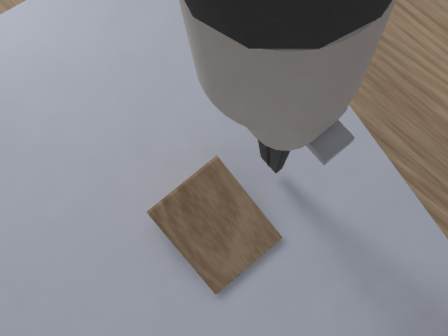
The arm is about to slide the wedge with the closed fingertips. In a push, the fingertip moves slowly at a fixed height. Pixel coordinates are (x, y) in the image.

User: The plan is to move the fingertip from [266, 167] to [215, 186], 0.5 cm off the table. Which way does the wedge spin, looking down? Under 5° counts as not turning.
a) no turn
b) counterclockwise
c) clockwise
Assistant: b
